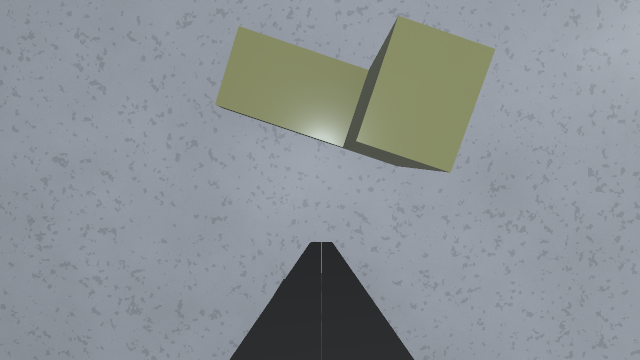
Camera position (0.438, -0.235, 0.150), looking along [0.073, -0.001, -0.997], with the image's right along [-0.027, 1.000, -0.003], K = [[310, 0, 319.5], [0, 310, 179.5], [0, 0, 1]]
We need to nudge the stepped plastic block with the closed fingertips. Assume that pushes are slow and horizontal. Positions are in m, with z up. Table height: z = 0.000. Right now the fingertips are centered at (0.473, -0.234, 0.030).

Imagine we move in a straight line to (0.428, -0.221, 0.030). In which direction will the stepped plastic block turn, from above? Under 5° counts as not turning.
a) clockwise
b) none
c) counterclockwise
b

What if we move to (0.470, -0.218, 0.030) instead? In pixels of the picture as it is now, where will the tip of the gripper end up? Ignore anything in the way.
(362, 241)

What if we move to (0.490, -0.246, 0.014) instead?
(294, 272)

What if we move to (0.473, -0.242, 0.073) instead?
(292, 293)

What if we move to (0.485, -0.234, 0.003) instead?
(320, 256)
